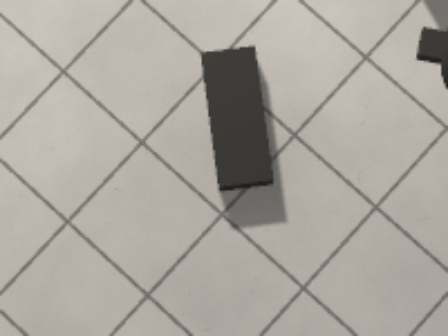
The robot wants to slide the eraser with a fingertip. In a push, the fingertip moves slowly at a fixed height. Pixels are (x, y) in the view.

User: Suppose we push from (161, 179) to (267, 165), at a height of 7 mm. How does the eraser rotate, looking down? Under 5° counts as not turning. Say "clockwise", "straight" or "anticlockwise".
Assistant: anticlockwise
